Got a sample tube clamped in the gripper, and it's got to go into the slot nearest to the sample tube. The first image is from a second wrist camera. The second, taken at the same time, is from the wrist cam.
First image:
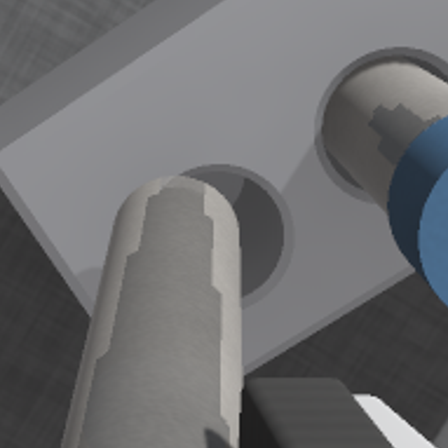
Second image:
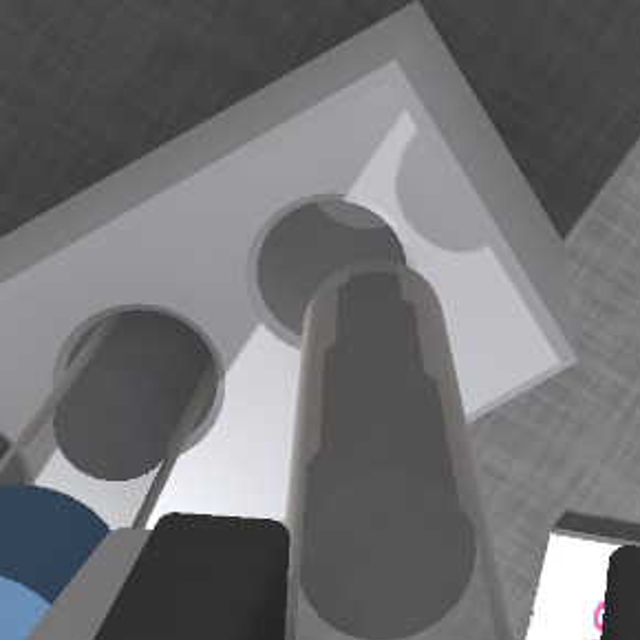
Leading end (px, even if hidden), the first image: (175, 234)
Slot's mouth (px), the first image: (216, 240)
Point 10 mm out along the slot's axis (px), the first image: (224, 260)
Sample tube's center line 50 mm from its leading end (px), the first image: (157, 400)
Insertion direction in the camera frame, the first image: [0.05, -0.30, 0.95]
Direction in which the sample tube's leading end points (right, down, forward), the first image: [0.15, -0.36, 0.92]
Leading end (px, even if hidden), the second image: (374, 324)
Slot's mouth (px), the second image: (331, 275)
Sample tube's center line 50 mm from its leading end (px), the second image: (386, 527)
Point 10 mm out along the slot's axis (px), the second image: (320, 306)
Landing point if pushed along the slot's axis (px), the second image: (380, 299)
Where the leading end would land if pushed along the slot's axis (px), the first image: (171, 220)
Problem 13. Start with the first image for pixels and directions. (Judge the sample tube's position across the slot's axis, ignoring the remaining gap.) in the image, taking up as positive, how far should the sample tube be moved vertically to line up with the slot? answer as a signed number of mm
-2.5 mm
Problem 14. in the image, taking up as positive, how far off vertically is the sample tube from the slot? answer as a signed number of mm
+2.5 mm
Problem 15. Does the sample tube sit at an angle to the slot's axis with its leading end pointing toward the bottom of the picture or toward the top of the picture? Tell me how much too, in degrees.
Up, 4 degrees
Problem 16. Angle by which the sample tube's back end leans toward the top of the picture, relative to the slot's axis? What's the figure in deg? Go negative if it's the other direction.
-4
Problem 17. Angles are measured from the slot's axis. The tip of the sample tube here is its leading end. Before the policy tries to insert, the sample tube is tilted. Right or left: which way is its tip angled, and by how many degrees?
Right, 6 degrees
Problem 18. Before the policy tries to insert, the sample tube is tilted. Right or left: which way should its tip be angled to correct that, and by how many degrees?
Left, 6 degrees
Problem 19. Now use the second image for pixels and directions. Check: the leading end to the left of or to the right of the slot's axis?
Right
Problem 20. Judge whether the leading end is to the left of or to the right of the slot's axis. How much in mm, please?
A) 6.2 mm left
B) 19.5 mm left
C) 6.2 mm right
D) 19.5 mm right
C
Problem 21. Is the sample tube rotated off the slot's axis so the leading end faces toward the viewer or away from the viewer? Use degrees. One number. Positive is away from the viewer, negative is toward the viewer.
5
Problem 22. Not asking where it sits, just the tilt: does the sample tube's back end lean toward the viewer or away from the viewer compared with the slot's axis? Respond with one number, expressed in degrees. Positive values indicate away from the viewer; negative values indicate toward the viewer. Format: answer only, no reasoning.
-5
